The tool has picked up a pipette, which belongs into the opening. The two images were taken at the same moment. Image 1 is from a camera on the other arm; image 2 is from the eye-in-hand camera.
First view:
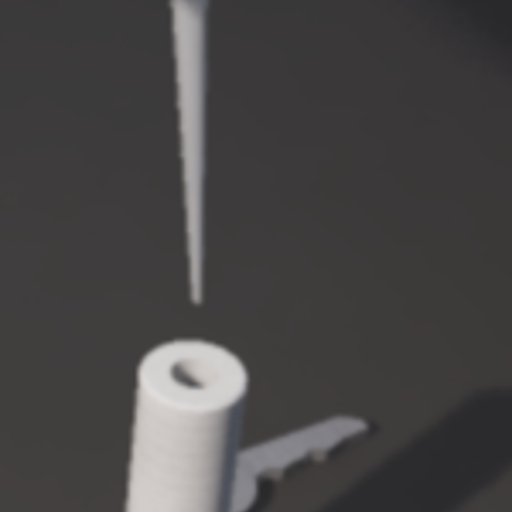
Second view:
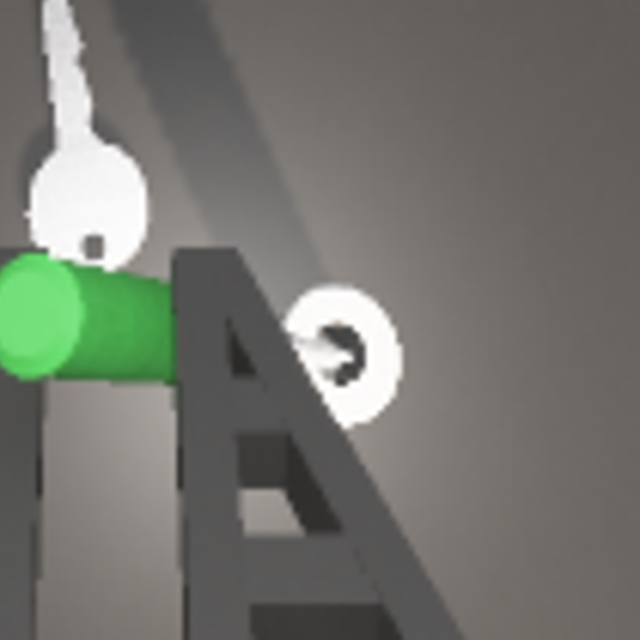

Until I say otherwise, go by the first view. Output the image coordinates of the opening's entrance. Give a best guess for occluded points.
[193, 373]
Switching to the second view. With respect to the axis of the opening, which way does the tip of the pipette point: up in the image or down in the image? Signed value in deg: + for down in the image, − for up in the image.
1
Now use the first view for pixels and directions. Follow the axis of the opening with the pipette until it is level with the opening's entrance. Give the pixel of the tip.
[189, 374]
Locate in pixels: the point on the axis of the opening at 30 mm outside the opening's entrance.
[215, 173]
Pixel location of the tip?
[197, 301]
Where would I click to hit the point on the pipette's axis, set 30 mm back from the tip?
[191, 65]
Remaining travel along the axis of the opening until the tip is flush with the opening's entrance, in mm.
11 mm
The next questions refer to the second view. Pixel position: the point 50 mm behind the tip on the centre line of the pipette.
[197, 336]
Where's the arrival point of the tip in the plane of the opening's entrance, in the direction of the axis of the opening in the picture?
[339, 359]
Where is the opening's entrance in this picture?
[339, 352]
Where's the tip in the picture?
[346, 357]
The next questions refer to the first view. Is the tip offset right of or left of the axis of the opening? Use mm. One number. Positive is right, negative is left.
-1
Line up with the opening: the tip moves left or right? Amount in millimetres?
Right, 1 mm
